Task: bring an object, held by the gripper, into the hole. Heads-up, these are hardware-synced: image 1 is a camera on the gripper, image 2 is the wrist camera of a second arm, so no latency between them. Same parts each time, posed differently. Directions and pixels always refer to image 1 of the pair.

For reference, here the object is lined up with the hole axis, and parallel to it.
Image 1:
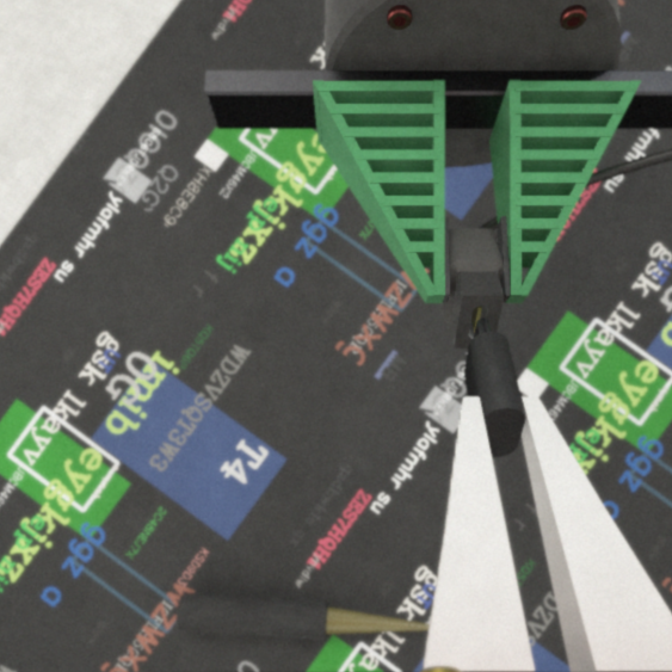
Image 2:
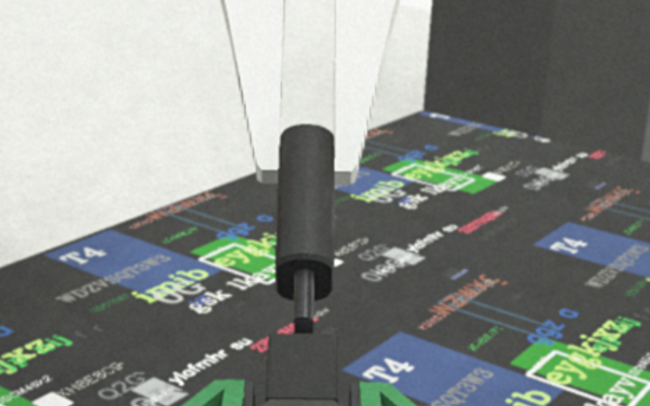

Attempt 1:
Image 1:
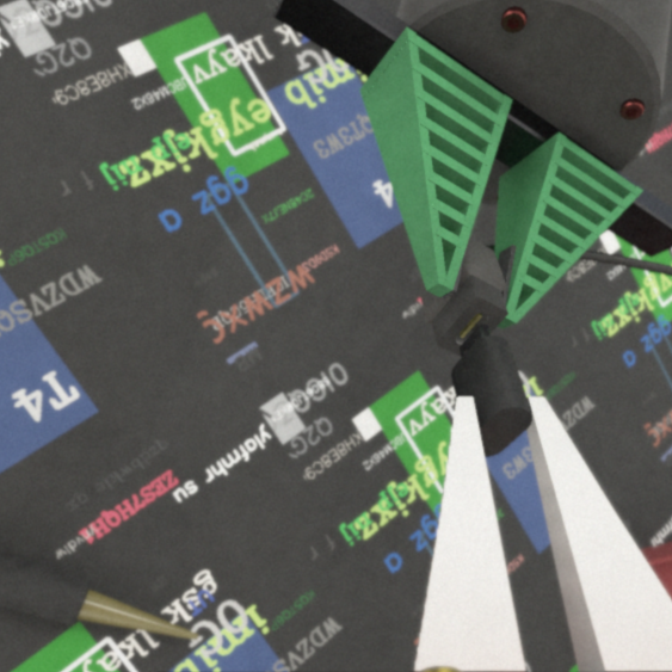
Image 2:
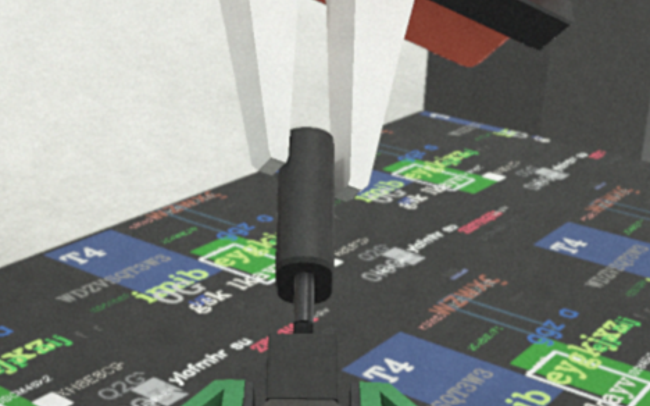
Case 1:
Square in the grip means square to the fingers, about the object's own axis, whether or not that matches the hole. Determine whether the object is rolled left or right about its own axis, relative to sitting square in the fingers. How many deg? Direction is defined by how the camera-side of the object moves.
right, 30.7°
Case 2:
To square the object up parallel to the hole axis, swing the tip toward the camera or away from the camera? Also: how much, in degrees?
0.0°
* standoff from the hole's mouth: 3 mm
